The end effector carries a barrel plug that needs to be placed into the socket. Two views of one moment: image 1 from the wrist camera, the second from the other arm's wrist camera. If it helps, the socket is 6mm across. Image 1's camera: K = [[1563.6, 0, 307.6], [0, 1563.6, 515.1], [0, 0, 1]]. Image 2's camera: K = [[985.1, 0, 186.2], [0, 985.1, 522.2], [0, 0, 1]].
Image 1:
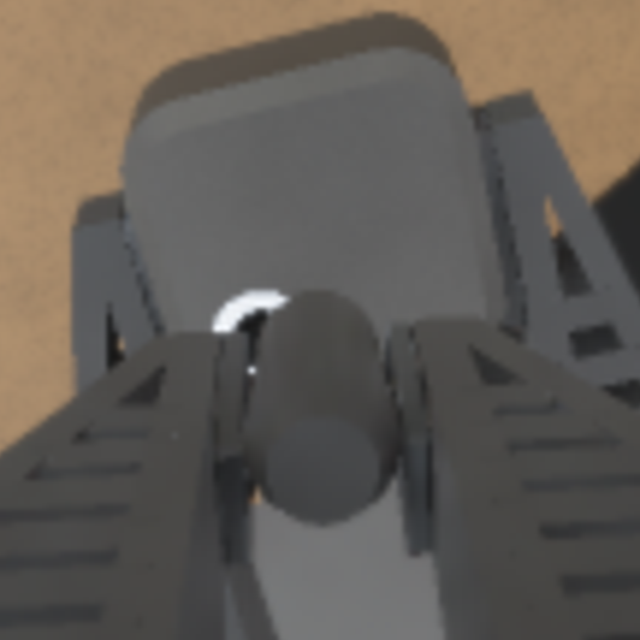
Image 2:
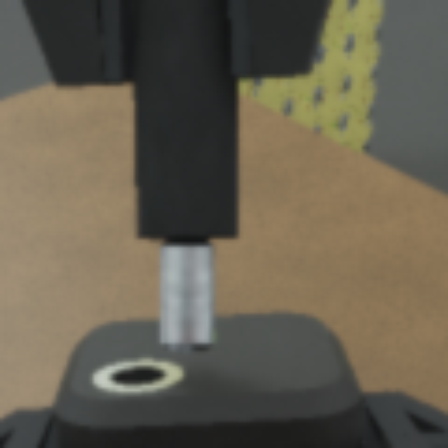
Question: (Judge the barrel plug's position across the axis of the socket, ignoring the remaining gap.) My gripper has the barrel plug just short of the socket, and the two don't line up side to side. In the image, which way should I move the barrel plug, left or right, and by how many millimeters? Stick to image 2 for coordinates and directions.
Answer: Left, 5 mm
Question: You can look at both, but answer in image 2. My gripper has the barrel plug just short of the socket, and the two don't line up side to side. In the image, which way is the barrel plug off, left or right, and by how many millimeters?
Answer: Right, 5 mm
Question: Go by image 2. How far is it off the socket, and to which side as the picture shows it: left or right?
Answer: 5 mm to the right
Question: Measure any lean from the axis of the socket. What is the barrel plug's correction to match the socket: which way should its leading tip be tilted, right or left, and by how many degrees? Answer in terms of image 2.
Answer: Right, 3 degrees
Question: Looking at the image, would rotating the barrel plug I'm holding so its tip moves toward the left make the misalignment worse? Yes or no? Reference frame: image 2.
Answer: Yes
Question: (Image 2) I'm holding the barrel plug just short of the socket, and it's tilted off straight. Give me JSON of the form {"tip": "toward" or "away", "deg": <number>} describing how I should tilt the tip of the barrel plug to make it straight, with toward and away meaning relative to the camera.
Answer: {"tip": "away", "deg": 14}
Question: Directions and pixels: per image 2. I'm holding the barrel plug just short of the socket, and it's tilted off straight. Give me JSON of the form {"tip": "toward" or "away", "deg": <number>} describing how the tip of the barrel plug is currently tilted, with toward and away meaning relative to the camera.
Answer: {"tip": "toward", "deg": 14}
